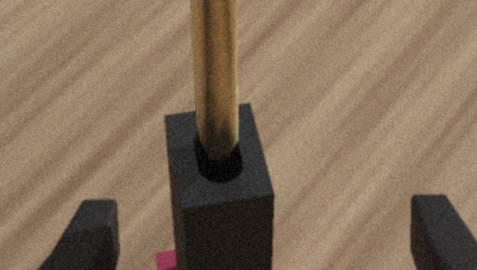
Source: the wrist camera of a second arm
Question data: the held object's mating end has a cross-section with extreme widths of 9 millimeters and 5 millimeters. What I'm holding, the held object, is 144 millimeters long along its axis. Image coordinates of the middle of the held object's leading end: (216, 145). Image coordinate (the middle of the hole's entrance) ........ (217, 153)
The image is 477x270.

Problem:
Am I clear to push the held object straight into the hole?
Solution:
Yes. It's lined up and straight, so push it straight in.

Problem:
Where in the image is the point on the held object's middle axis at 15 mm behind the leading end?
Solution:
(214, 70)

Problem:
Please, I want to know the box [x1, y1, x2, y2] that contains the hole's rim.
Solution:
[192, 125, 243, 183]

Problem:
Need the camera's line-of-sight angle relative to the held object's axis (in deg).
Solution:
39

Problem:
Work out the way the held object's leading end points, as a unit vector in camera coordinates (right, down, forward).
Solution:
[0.01, 0.68, 0.73]

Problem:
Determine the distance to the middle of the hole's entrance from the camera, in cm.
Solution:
15.6 cm

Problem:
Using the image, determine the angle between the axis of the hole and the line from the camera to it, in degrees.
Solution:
38

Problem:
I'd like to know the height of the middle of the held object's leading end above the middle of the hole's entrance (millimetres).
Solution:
1

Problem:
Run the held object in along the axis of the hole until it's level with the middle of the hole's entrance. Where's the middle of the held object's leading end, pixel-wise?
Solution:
(217, 151)

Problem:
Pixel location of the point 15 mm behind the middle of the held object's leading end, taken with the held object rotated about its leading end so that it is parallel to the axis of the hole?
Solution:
(214, 70)

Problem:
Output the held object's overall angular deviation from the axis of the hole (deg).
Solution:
0
